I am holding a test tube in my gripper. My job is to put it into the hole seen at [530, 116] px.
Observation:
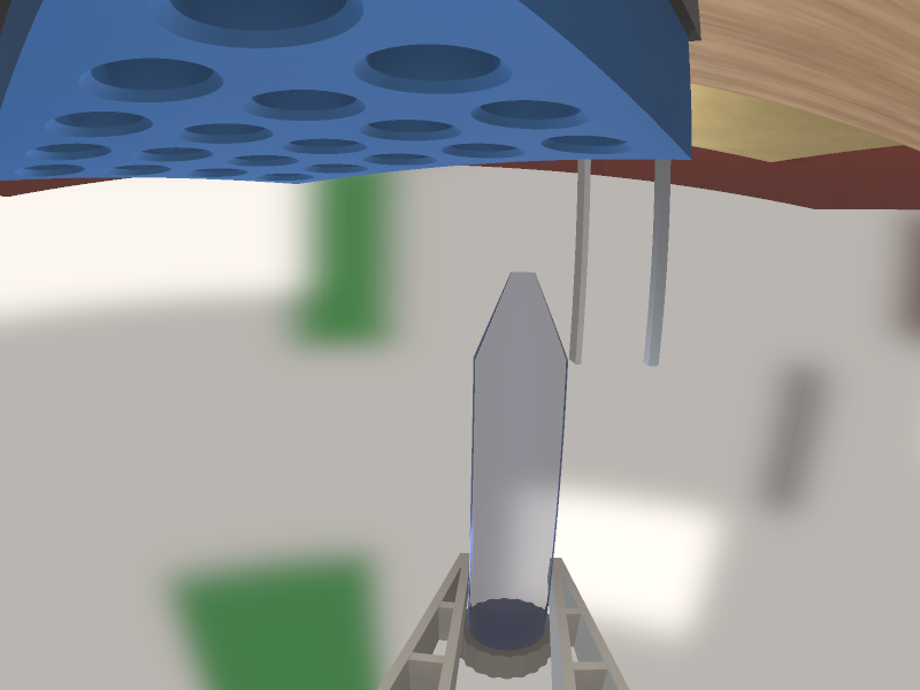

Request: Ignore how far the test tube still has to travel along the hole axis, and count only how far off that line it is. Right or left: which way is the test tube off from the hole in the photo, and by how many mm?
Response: Left, 0.7 mm

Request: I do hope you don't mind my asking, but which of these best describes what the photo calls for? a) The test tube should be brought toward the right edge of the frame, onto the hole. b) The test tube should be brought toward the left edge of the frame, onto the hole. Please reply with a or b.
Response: a

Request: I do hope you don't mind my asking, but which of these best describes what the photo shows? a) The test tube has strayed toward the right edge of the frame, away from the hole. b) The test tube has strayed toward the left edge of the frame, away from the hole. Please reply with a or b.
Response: b

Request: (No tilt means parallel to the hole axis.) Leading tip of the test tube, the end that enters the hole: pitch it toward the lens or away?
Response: Toward the lens

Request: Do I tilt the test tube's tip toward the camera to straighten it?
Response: Yes.

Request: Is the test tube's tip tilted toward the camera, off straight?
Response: No.

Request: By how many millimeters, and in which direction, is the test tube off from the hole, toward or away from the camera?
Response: 14.8 mm toward the camera

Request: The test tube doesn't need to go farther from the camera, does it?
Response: Yes, it does.

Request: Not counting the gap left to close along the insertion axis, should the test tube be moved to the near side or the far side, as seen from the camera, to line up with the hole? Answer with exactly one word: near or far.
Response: far
